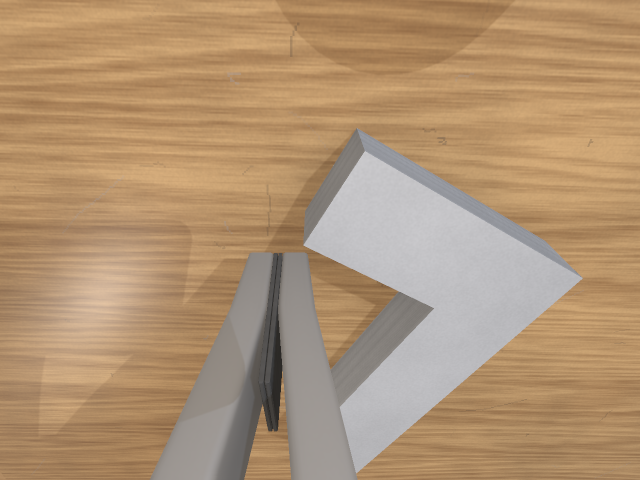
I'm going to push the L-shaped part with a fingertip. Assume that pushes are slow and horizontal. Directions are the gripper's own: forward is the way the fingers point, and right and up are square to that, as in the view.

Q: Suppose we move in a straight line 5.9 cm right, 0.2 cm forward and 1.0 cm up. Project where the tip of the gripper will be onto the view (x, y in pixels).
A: (496, 252)

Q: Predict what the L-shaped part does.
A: It slides, and turns clockwise by about 45° (seen from above).

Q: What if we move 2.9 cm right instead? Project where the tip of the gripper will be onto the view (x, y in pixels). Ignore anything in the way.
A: (384, 280)

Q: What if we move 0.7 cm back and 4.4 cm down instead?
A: (287, 383)

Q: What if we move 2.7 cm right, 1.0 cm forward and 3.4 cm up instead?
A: (386, 155)

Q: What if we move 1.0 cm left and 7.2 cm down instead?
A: (267, 400)
